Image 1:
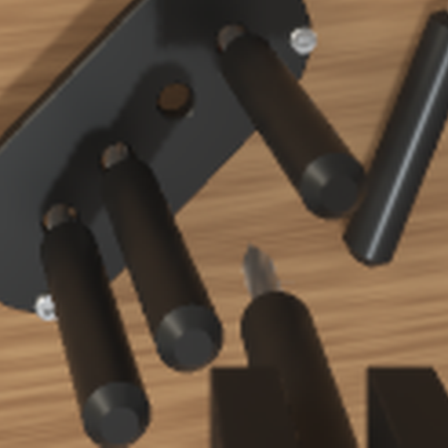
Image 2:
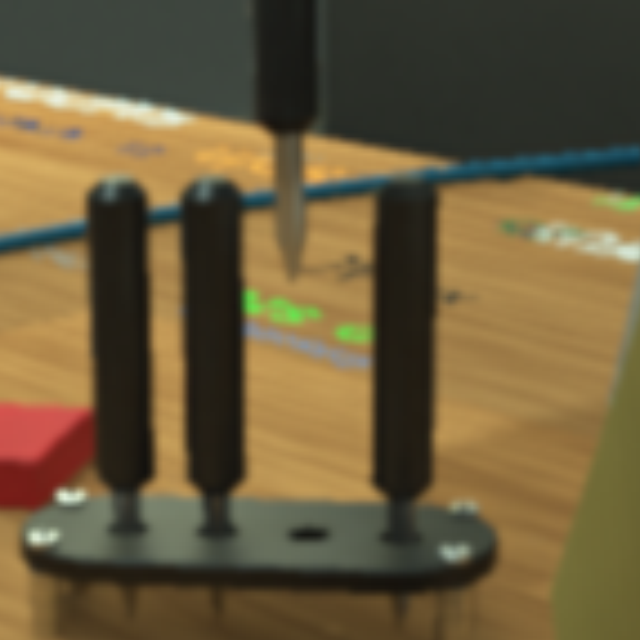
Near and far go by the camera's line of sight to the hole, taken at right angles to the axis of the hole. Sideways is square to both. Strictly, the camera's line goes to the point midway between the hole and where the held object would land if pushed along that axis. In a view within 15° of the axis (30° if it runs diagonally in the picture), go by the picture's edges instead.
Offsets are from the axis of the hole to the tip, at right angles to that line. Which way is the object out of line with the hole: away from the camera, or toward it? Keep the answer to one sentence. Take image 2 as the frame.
It is out of line toward the camera.
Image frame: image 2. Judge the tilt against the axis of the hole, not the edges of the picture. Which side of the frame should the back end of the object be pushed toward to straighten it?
Right
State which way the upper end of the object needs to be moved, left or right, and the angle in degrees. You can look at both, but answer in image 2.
Right, 1.8 degrees
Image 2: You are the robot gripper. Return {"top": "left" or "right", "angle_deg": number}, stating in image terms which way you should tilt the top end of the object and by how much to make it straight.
{"top": "right", "angle_deg": 1.8}
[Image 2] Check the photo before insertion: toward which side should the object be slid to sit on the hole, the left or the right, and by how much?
The right, 2.0 mm
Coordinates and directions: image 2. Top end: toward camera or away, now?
away
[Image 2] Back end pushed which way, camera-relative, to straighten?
Toward the camera.
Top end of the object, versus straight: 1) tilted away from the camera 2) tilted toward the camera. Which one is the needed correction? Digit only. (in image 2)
2
